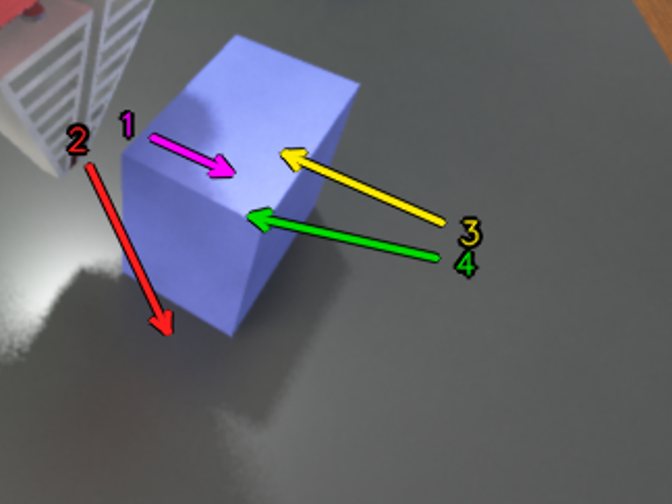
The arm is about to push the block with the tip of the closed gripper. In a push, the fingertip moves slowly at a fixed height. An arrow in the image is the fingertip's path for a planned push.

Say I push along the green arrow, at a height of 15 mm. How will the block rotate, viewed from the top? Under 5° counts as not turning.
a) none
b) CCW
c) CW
a
